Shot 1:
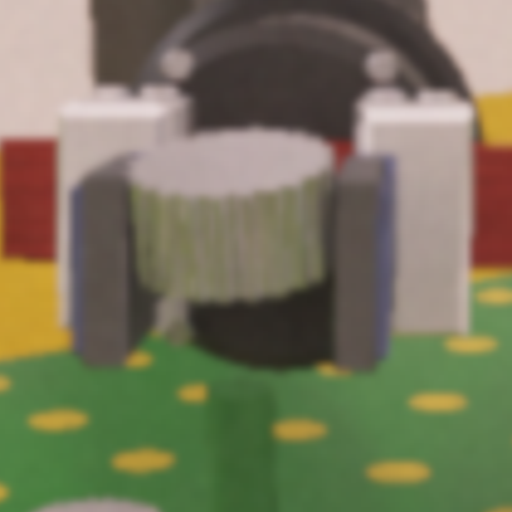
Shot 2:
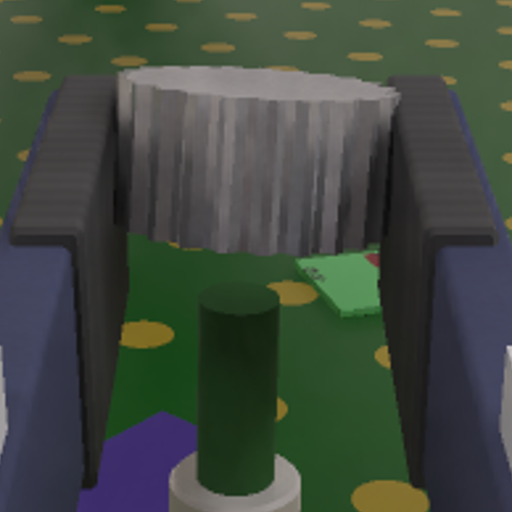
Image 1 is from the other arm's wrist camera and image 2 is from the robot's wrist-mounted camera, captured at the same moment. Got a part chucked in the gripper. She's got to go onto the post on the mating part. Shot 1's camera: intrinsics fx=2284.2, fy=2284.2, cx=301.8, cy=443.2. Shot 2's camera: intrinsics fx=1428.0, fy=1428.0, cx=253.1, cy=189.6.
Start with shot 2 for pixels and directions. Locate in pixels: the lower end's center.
(249, 223)
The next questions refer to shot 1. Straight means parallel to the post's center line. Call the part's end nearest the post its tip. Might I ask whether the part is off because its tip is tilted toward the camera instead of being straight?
No
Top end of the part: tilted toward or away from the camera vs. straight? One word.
toward
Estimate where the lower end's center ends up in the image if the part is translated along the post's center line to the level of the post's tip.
(240, 363)
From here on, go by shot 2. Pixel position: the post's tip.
(239, 297)
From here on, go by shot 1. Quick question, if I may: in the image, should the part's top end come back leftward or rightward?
It should come back 3.1° rightward.
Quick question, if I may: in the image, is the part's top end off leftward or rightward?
It is off 3.1° leftward.
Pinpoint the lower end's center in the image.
(238, 263)
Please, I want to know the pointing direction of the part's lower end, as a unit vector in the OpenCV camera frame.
[0.07, 0.90, 0.43]
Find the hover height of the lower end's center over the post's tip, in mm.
13.5
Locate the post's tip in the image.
(239, 387)
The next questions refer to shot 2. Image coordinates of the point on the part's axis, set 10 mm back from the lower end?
(256, 122)
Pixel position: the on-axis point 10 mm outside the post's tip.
(241, 211)
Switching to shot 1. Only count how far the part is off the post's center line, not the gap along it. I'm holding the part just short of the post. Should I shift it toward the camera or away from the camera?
I should shift it toward the camera.
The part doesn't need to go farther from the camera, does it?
No, it doesn't.
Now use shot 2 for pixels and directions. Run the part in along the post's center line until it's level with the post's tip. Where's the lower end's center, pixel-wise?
(246, 348)
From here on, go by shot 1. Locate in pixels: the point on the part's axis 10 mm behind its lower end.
(231, 190)
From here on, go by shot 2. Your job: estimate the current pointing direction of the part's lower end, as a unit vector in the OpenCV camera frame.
[-0.06, 0.98, 0.19]
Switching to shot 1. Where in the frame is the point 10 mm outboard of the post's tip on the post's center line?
(237, 311)
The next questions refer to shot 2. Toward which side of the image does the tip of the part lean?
Left
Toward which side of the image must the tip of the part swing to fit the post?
Right
